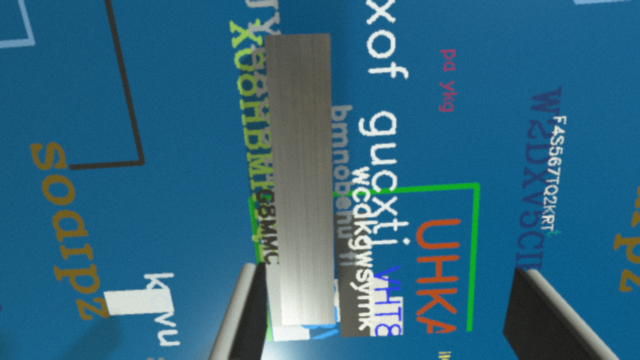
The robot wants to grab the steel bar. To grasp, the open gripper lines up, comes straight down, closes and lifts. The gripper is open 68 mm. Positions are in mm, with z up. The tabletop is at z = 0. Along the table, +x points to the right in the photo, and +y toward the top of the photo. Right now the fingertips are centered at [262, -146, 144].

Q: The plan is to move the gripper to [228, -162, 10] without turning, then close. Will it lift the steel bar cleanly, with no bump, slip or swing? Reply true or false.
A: true
